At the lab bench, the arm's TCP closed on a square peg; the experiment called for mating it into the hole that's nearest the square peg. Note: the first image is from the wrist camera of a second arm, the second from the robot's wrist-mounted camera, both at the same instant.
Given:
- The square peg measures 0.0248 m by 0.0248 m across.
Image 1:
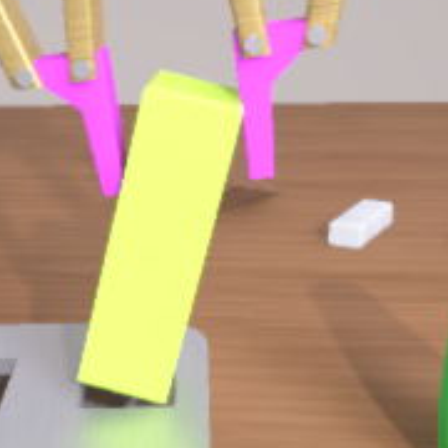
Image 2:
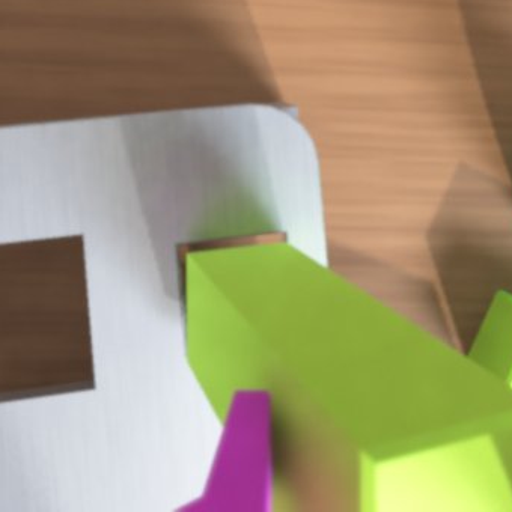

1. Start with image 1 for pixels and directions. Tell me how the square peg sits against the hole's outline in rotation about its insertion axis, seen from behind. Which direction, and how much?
Clockwise, 5 degrees
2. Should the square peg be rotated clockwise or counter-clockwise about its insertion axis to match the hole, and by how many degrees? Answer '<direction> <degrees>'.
counter-clockwise 5
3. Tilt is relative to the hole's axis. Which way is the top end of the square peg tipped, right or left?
It's tipped right.
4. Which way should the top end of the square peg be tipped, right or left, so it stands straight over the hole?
It should be tipped left.
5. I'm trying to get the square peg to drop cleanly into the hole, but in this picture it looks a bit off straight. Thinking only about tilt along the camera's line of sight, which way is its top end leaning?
Toward the camera
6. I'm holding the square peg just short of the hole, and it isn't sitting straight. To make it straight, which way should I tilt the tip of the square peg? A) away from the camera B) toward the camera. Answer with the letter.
B
